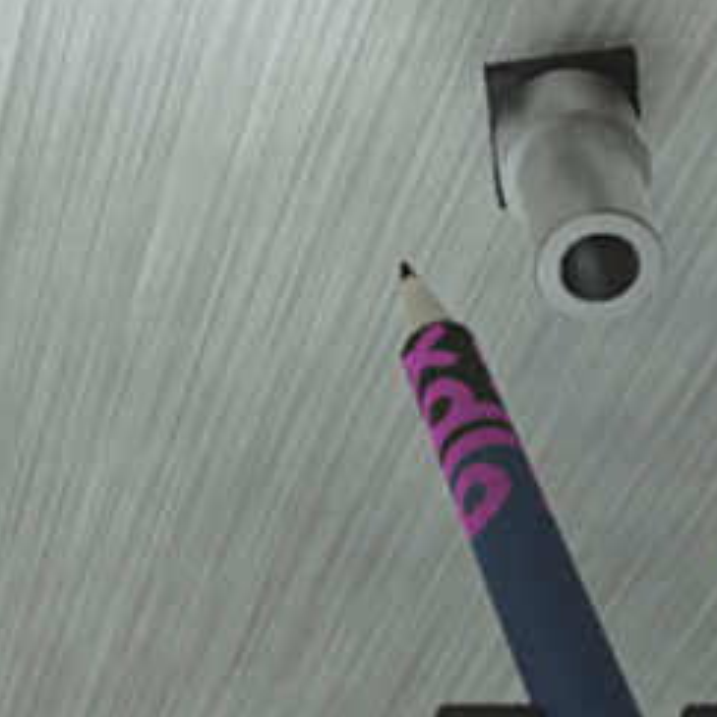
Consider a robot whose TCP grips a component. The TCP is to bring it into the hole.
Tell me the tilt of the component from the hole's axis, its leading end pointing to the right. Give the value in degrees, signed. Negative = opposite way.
-10

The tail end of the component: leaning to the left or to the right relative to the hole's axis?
right

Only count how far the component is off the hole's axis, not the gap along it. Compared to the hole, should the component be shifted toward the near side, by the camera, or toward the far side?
Toward the far side, 8.4 mm.

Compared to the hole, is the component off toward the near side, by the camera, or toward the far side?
Toward the near side, 8.4 mm.

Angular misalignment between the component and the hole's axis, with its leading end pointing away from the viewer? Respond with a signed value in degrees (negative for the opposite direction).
-4

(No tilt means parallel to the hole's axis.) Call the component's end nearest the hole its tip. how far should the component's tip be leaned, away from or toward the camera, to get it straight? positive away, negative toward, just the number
+4°

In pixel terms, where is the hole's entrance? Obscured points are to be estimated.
[599, 268]

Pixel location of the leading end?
[403, 264]

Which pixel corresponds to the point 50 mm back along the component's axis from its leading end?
[518, 545]

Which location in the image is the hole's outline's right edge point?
[640, 261]

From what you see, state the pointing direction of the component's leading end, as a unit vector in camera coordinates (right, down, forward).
[-0.25, -0.57, 0.78]

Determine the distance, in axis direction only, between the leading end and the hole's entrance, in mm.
5.3 mm

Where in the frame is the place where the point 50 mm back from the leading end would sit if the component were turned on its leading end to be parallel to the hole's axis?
[421, 541]

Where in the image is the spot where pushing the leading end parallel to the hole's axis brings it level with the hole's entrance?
[401, 241]
